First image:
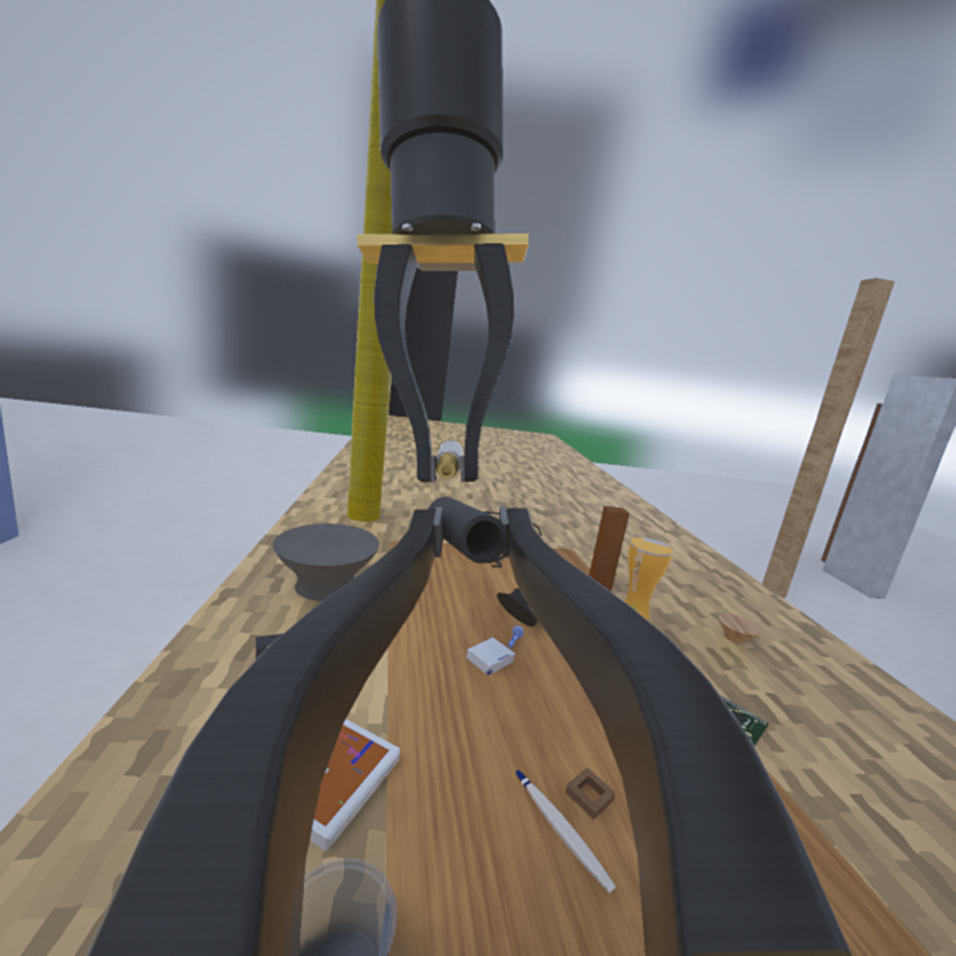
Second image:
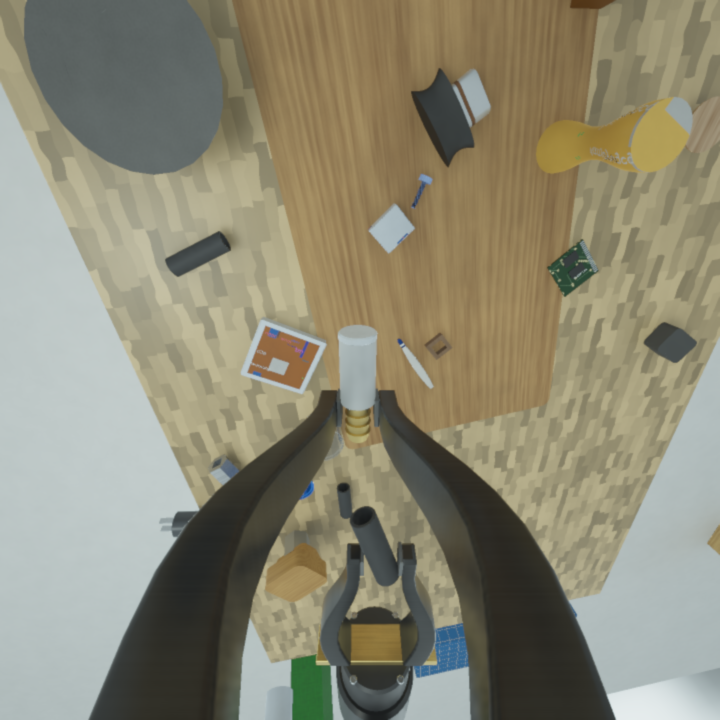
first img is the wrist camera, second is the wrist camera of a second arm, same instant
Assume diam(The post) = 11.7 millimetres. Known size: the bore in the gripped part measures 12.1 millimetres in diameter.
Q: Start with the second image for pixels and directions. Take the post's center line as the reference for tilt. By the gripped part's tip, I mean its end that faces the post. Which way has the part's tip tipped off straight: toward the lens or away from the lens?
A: Away from the lens, by 7.9°.

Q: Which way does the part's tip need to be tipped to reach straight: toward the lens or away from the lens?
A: Toward the lens, by 7.9°.

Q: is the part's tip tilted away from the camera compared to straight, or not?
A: yes

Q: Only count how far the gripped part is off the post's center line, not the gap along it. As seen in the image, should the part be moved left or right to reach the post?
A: Left

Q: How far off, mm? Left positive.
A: -2.3 mm

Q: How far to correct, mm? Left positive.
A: 2.3 mm

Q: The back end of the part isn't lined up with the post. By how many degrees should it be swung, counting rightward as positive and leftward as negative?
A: -19.5°

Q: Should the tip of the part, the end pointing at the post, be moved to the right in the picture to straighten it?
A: Yes

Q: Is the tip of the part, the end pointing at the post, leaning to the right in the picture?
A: No

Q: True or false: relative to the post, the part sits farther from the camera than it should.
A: True

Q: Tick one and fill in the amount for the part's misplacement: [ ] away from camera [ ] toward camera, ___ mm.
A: Away from camera, 5.4 mm

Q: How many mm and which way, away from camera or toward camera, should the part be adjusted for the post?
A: 5.4 mm toward the camera.
